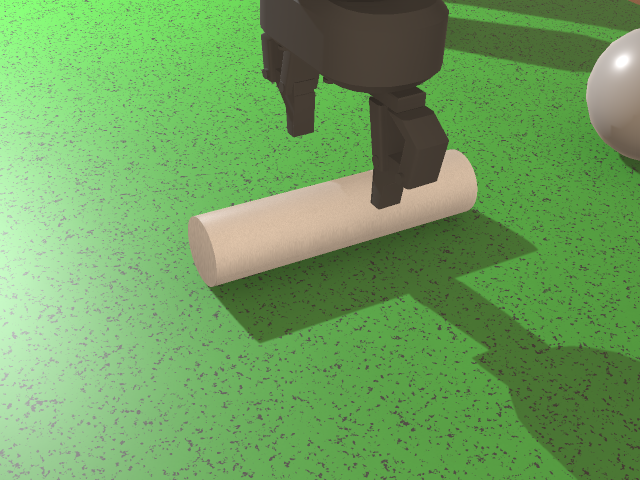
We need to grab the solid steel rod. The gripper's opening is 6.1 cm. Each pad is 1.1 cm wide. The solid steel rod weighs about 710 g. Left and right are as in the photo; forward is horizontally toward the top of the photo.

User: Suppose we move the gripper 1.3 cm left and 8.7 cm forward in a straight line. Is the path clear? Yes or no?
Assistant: Yes
